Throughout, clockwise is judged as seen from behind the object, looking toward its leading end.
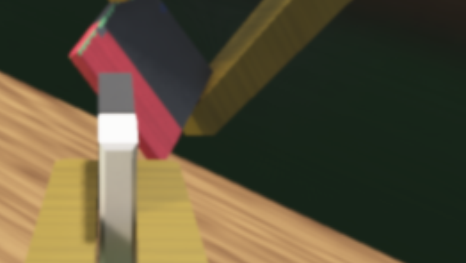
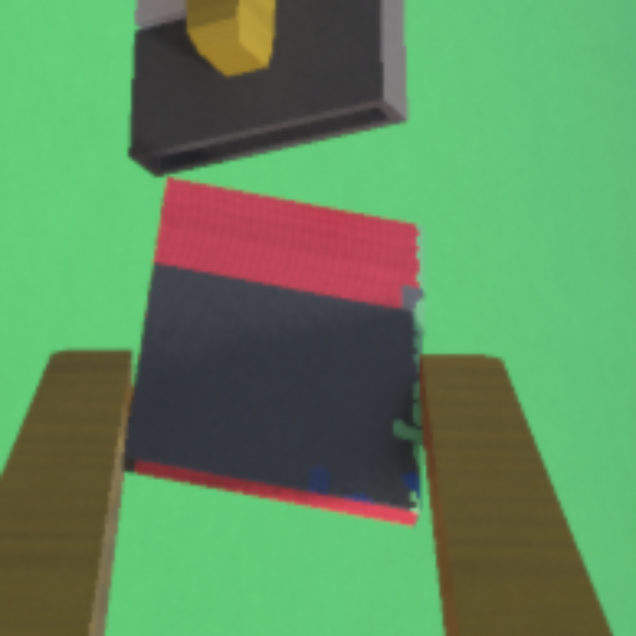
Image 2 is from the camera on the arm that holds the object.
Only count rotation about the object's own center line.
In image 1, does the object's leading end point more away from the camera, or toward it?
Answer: toward
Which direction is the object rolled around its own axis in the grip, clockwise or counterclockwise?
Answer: clockwise
